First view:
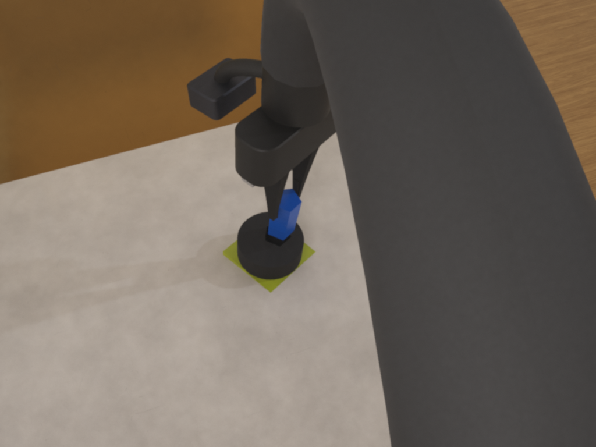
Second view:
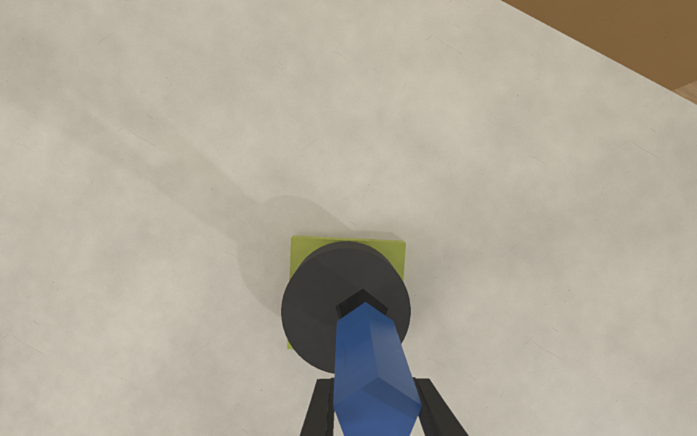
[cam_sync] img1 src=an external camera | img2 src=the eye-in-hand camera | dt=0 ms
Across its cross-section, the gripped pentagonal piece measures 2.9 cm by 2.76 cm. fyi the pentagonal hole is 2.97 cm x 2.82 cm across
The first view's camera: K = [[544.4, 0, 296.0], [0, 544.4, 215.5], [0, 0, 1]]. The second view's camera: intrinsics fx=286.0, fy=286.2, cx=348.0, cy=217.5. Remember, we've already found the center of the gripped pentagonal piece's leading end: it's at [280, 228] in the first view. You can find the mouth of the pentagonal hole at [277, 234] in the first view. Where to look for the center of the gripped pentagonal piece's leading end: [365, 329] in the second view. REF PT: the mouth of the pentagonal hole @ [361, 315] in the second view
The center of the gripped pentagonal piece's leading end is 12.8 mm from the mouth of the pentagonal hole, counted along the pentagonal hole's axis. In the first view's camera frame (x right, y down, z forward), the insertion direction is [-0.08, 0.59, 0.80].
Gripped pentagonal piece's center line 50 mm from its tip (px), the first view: [286, 202]
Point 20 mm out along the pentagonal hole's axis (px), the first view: [278, 224]
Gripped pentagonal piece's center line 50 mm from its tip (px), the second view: [375, 408]
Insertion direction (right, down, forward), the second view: [-0.01, -0.07, 1.00]
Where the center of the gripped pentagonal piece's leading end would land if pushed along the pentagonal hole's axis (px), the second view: [363, 319]
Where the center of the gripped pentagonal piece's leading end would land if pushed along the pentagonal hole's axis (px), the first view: [279, 235]

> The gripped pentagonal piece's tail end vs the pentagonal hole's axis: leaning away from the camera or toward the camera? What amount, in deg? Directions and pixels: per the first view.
Toward, 3°

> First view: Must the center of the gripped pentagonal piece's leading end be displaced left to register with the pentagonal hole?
Yes

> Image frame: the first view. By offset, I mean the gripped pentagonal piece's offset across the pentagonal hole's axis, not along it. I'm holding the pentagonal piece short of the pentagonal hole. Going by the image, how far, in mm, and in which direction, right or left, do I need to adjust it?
2.3 mm, left

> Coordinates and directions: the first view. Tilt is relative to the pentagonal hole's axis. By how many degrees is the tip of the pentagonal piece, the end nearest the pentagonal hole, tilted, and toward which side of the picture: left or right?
4° to the left

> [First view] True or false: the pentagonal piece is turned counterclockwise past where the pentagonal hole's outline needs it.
True

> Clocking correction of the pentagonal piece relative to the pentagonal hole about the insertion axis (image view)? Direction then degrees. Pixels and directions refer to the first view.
CW 3 deg

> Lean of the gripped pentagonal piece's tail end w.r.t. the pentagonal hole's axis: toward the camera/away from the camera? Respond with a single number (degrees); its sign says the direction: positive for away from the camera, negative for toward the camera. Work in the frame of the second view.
4

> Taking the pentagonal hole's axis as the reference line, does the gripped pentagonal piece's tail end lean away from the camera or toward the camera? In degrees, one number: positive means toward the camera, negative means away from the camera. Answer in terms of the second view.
-4
